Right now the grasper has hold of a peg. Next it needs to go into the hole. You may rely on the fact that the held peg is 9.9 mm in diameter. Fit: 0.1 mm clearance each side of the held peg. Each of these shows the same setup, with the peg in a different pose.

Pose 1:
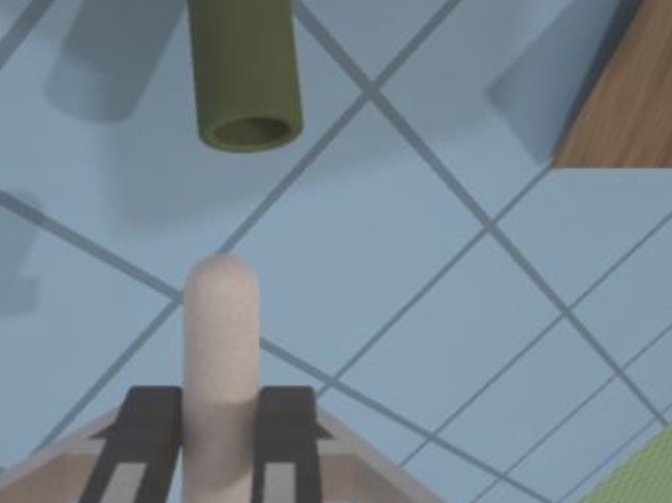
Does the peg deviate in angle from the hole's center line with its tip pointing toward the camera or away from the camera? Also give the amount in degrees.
5 degrees toward

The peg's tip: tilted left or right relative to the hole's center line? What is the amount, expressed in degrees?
5 degrees right

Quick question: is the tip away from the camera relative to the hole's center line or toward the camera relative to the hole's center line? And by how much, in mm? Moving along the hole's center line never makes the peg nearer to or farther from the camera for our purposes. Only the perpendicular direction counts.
0 mm
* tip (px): (221, 254)

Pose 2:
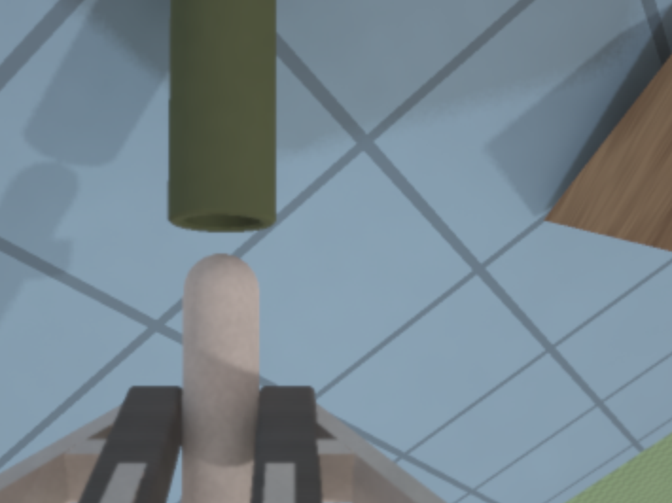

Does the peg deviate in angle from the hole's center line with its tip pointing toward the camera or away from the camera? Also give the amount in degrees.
0 degrees

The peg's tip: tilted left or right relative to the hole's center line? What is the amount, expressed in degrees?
0 degrees

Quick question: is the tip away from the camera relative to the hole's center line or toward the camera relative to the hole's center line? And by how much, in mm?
0 mm
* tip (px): (221, 254)

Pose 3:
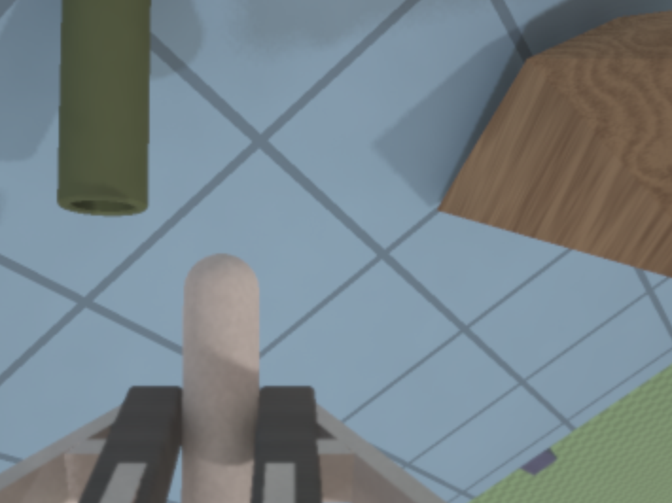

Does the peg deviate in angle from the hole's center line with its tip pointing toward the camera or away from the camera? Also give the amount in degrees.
0 degrees

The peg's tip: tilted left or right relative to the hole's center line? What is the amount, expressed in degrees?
0 degrees

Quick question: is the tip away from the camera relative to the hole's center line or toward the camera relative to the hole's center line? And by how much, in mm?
25 mm toward
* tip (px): (221, 254)
